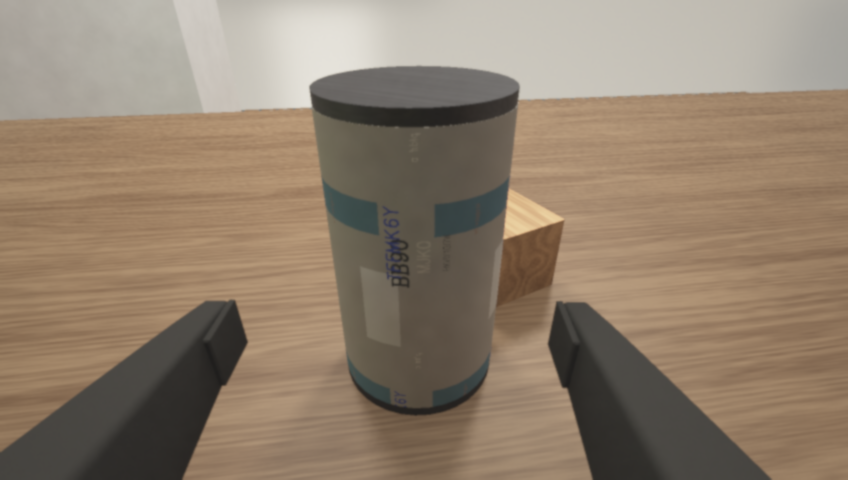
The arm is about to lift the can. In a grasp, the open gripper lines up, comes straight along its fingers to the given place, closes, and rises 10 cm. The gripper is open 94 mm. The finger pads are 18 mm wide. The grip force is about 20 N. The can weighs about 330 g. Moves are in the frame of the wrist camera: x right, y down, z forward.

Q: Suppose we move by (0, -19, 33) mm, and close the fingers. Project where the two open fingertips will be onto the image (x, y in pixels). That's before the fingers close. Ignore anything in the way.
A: (280, 253) and (525, 254)

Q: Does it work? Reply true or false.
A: true

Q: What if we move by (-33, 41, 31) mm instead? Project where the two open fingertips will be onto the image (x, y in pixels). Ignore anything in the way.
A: (191, 413) and (437, 415)

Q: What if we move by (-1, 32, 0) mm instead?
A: (239, 427) and (548, 429)

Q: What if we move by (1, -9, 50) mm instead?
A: (295, 277) and (516, 278)

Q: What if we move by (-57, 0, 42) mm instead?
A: (146, 300) and (377, 301)

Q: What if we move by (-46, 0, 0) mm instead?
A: (93, 320) and (400, 322)
